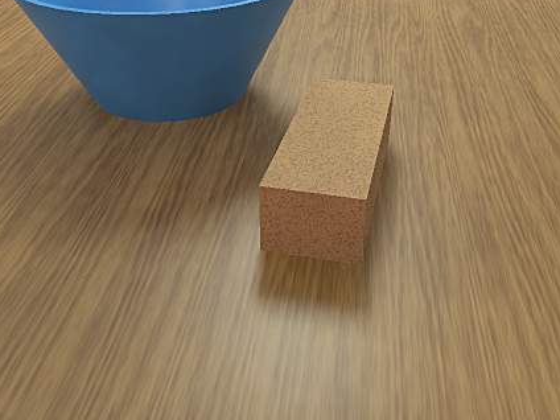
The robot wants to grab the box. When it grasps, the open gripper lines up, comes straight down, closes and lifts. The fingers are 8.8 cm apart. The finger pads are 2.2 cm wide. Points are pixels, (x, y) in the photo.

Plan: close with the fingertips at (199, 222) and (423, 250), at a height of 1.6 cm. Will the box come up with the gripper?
Yes
